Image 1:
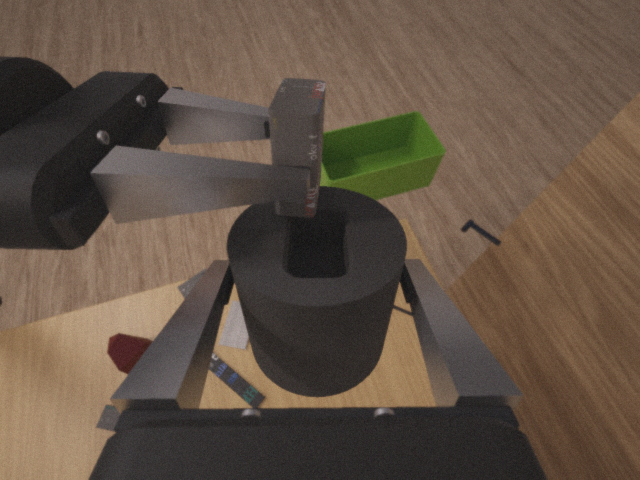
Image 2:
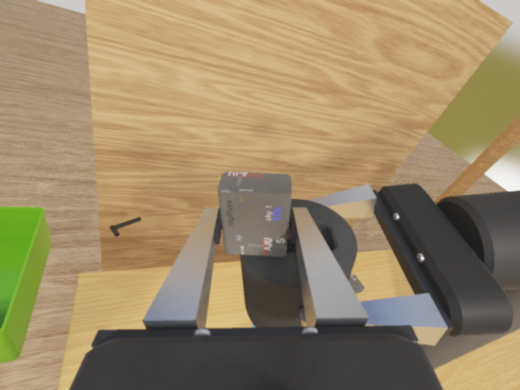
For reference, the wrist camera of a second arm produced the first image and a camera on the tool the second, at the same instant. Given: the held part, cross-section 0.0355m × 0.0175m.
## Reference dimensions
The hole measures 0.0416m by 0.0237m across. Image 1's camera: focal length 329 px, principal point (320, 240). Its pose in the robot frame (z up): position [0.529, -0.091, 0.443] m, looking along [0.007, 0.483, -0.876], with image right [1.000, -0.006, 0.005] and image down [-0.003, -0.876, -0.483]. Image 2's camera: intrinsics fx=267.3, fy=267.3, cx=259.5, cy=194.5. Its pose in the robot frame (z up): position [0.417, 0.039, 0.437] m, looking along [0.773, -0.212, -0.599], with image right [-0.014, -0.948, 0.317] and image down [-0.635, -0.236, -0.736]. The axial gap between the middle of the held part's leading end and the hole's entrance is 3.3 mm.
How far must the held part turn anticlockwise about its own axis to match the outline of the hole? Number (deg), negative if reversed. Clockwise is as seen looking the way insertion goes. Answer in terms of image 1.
5

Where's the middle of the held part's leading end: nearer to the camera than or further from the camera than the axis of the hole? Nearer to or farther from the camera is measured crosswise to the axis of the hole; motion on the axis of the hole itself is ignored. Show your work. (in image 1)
Image 1: leading end at (299, 192), hole at (318, 236)
Image 2: leading end at (255, 243), hole at (299, 235)
Let g be the gap along the axis, d the offset away from image 1's camera, and s the offset to the right in image 1
s ≈ -7.5 mm
In image 1 it looks 20.4 mm out along the axis: 0.75 g + 0.66 d + 0.02 s = 20.4
In image 2 it looks -24.8 mm across the axis (right is positive): -0.97 d - 0.25 s = -24.8
Solving: g = 3.2 mm, d = 27.5 mm
=> Further

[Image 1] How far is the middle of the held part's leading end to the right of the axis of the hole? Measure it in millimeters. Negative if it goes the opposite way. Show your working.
Leading end at (299, 192), hole at (318, 236)
Gap along the axis ≈ 3.3 mm
Pushed straight in, it lands at (299, 198)
Its miss has a component of 17.1 px to the left
Scale that way ≈ 2.29 px/mm
Offset = 17.1 / 2.29 = 7.5 mm
=> -7.5

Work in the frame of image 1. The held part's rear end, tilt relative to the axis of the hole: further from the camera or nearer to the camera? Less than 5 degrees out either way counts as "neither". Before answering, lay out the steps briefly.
If it were straight, the held part would be seen about 57° from end-on
It's seen about 55° from end-on
Its rear end leans 57 - 55 = 2° nearer to the camera, so its leading end points further from the camera
=> neither

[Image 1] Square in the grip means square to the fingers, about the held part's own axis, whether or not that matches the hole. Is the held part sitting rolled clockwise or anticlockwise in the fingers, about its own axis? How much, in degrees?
Clockwise, 5 degrees
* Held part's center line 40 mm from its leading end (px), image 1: (299, 105)
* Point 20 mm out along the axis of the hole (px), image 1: (317, 195)
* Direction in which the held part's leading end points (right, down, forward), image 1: [-0.04, 0.73, 0.68]
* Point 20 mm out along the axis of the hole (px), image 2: (302, 212)
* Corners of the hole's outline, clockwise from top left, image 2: (265, 223), (328, 221), (337, 250), (266, 251)
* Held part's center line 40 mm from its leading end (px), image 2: (255, 189)
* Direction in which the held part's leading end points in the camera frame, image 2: [-0.01, 0.80, 0.60]
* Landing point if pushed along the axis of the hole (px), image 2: (256, 247)

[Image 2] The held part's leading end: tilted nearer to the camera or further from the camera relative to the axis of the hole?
Nearer

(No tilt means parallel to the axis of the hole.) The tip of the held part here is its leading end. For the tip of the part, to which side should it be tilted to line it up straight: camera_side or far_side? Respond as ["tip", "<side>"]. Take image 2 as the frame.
["tip", "far_side"]
